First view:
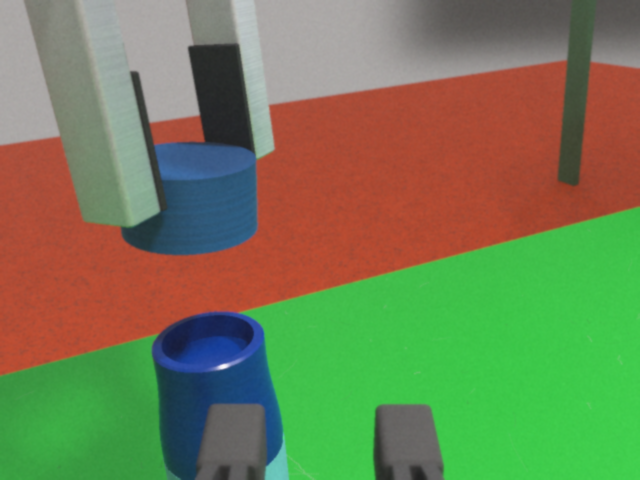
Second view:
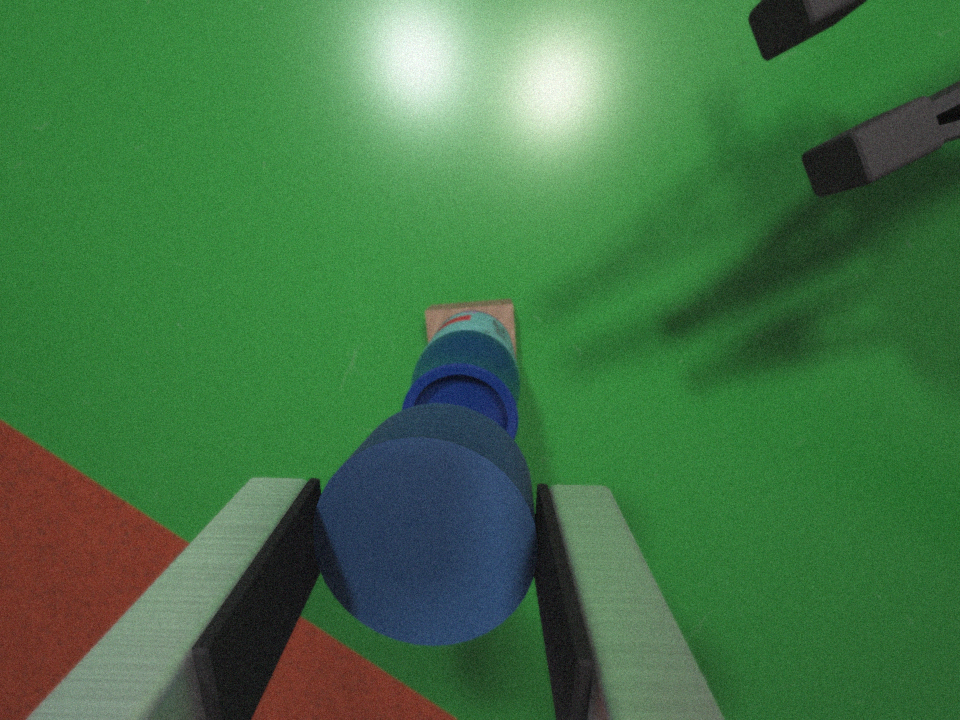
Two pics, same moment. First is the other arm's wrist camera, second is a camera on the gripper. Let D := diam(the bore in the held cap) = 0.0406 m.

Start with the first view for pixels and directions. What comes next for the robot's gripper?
Tilt the held cap's back end 4.7° left, pivoting on its leading end. Move the held cap 2.1 mm towards the camera. Then push it straight on.
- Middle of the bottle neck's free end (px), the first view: [208, 338]
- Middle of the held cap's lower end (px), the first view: [190, 228]
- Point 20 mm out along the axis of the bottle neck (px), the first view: [200, 287]
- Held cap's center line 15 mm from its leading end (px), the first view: [187, 184]
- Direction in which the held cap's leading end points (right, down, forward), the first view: [-0.02, 0.92, 0.39]
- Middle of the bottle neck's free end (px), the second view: [459, 421]
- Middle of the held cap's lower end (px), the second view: [441, 489]
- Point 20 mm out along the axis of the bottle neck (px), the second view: [454, 447]
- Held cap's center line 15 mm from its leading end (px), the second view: [430, 522]
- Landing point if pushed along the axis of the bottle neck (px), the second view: [454, 425]
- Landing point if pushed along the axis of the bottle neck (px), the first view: [207, 335]
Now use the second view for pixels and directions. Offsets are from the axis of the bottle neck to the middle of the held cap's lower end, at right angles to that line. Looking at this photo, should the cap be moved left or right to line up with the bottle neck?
It should be moved right.
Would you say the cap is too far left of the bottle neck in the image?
Yes
